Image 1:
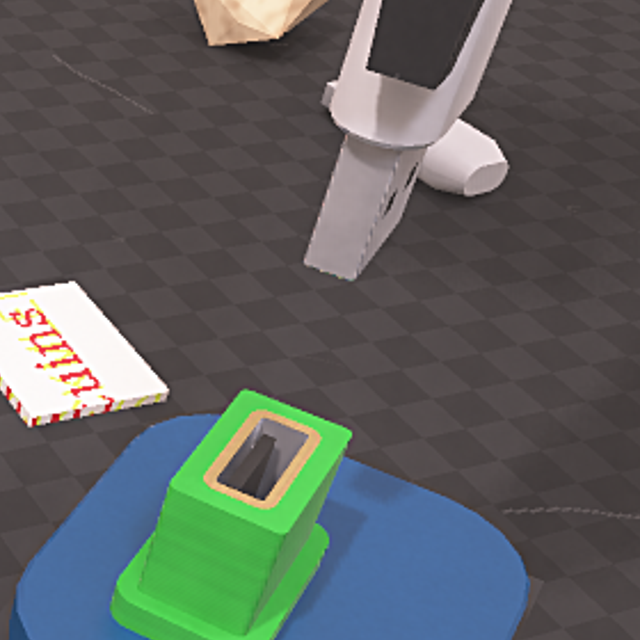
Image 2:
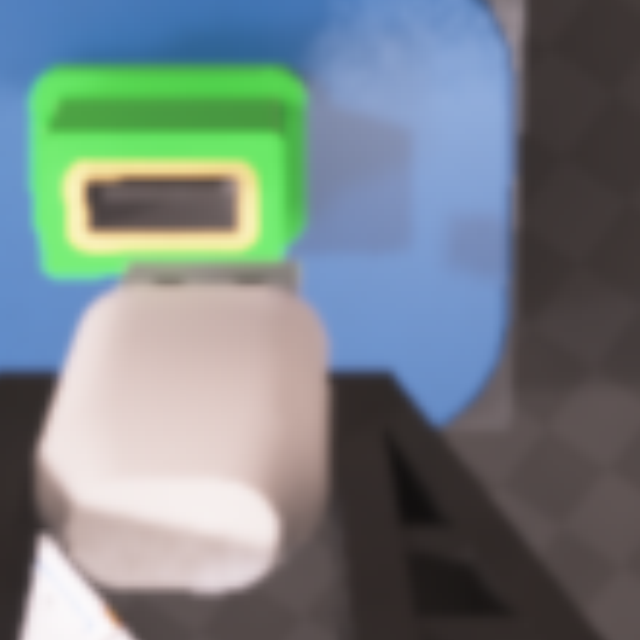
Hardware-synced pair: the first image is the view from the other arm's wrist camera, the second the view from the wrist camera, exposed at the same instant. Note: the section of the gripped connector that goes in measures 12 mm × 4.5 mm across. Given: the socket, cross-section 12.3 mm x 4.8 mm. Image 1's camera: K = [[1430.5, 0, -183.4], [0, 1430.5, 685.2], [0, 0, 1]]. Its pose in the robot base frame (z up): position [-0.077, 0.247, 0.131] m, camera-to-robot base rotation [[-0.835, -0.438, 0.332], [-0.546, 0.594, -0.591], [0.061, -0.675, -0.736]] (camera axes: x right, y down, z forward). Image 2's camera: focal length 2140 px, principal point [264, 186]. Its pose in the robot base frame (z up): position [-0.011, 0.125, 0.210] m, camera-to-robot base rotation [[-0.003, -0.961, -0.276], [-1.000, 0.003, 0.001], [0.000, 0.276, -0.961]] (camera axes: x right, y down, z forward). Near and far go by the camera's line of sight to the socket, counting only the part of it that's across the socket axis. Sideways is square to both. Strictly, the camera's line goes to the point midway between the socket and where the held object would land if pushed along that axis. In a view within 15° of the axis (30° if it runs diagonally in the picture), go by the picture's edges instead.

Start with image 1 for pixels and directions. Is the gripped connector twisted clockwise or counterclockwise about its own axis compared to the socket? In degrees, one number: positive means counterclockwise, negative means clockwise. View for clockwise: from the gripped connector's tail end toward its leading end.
0
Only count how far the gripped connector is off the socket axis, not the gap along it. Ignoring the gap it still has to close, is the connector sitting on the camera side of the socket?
No
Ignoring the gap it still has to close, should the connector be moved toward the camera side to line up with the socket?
Yes
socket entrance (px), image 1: [263, 458]
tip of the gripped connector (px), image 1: [351, 242]
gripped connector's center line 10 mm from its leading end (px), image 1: [392, 130]
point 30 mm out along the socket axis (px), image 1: [375, 153]
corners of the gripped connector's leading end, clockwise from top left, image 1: [350, 204], [400, 221], [353, 284], [301, 265]
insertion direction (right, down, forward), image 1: [-0.06, 0.67, 0.74]
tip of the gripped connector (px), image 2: [213, 288]
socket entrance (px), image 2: [161, 205]
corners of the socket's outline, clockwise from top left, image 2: [82, 175], [240, 175], [241, 234], [83, 235]
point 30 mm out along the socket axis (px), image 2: [140, 337]
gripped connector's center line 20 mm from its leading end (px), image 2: [196, 394]
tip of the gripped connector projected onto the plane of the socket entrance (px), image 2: [219, 205]
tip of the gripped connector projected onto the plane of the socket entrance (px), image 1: [280, 434]
